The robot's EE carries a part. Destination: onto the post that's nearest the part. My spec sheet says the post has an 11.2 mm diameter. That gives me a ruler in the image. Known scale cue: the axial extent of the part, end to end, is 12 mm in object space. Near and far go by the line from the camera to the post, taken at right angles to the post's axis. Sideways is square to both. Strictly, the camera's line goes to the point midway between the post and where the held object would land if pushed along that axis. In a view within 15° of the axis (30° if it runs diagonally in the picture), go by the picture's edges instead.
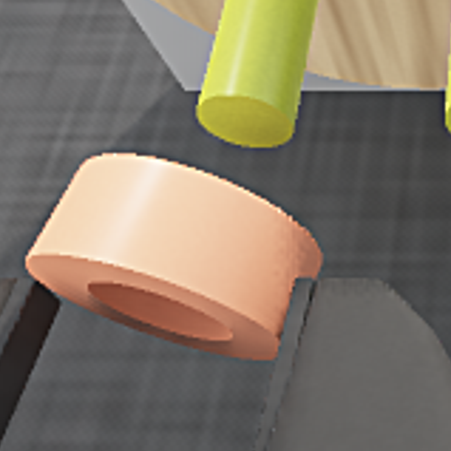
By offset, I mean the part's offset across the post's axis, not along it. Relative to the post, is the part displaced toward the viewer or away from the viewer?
Away from the viewer
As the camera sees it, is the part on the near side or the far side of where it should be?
the far side
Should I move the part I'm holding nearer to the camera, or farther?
I should move it nearer.
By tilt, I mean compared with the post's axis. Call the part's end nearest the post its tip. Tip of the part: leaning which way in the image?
Right
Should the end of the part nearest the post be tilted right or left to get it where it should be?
left
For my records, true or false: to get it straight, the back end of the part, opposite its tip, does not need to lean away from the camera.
True
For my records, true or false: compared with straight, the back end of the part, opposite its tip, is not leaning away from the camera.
False
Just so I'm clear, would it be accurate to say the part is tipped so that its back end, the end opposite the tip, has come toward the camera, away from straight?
No
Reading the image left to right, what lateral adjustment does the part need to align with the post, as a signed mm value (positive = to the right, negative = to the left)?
+2 mm
